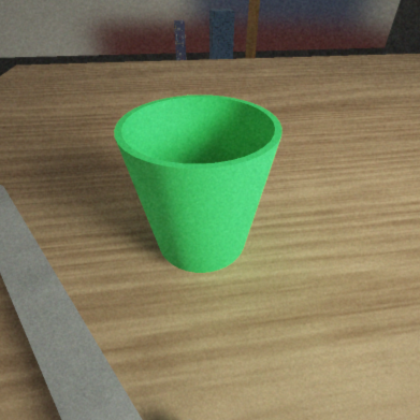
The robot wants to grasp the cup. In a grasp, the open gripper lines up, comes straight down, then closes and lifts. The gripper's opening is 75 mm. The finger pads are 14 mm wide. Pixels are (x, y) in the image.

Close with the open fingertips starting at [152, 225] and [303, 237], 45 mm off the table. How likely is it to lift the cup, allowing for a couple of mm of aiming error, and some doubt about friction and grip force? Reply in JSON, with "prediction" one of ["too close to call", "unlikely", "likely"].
{"prediction": "unlikely"}
